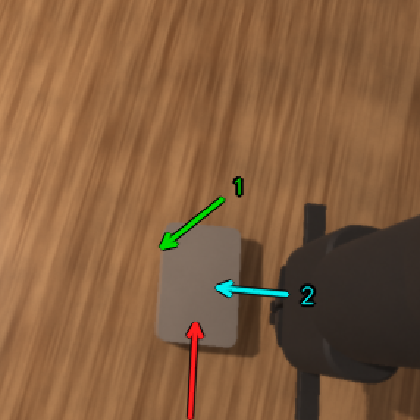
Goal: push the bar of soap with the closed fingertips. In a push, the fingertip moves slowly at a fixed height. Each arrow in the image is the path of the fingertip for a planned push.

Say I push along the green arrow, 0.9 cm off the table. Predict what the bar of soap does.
It slides, and turns counterclockwise by about 30° (seen from above).
